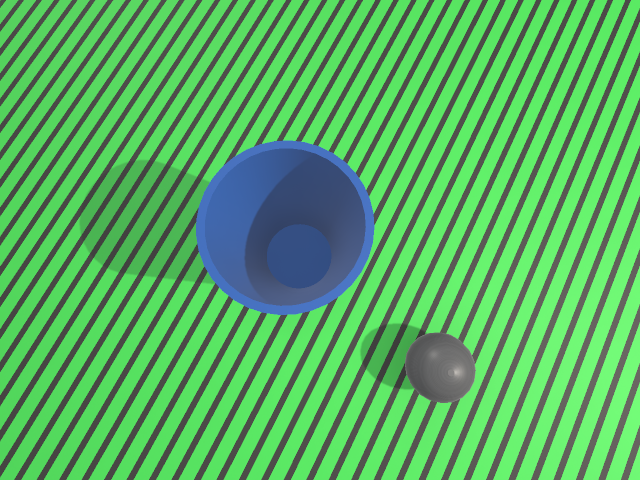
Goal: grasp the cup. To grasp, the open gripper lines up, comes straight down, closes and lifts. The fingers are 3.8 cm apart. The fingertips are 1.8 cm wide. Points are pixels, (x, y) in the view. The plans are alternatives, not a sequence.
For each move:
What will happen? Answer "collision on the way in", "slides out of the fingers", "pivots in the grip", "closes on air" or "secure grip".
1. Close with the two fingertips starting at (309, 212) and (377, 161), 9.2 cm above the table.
secure grip
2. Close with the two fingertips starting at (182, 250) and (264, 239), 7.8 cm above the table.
secure grip
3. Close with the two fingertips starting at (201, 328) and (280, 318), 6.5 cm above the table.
collision on the way in
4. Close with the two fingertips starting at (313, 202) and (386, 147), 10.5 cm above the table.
closes on air
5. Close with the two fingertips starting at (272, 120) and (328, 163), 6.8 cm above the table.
collision on the way in
